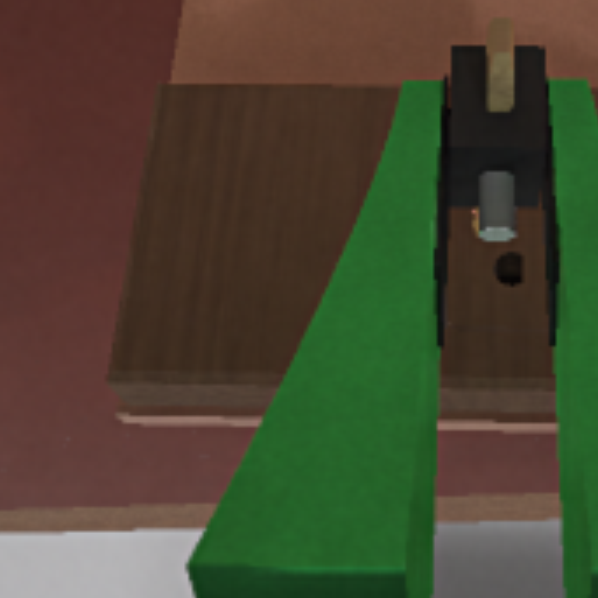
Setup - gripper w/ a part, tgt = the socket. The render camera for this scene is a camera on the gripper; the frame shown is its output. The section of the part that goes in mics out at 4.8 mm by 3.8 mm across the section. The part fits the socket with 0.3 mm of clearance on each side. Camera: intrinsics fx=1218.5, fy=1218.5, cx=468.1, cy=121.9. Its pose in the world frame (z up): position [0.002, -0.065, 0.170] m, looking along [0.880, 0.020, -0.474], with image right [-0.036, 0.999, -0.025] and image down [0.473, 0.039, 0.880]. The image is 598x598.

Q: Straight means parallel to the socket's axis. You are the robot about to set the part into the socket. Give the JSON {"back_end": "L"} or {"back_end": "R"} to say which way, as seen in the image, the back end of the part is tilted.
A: {"back_end": "R"}
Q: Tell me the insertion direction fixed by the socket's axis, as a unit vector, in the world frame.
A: [1.00, 0.06, 0.00]
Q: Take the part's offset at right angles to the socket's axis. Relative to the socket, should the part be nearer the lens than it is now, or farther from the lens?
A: Nearer
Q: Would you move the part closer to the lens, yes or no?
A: Yes
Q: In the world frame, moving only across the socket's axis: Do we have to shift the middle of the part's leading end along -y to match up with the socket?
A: No
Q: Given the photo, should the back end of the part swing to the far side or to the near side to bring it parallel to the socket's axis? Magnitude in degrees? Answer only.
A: 0 degrees
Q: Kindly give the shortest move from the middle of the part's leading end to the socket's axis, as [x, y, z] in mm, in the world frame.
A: [-0.2, 3.3, 2.6]
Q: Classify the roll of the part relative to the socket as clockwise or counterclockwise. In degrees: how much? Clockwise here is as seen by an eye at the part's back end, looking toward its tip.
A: Can't tell exactly from this view: somewhere between 20 degrees clockwise and 8 degrees counterclockwise. A closer look or another angle would help.
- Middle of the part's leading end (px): (489, 225)
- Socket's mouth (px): (511, 269)
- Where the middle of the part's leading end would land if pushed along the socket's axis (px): (489, 252)
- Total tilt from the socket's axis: 2 degrees
